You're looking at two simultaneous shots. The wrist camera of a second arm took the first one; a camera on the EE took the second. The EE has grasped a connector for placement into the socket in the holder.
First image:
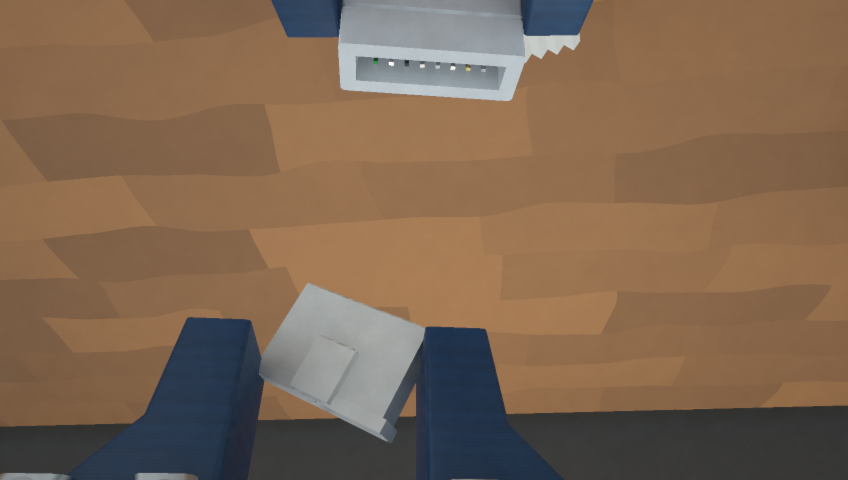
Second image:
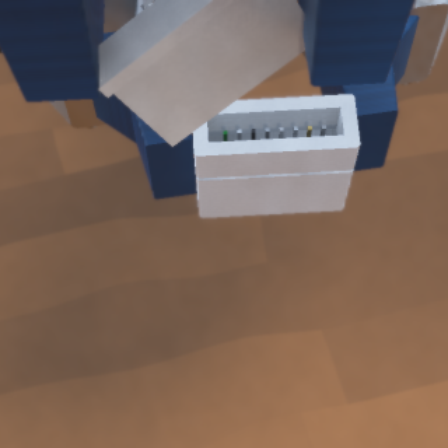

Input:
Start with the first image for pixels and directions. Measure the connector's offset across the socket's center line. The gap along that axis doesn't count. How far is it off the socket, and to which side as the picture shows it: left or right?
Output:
8 mm to the left

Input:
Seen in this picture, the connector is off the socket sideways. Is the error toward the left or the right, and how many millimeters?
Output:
Toward the left, 8 mm

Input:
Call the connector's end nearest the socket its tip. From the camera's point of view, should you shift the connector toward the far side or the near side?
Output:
The near side

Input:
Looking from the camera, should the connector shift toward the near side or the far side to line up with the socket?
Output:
Near side

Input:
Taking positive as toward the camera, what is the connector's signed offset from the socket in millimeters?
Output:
-16 mm

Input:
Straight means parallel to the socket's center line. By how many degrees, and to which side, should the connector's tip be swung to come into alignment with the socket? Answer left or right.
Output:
26.0 degrees, left

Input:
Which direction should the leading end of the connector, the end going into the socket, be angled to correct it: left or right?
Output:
left
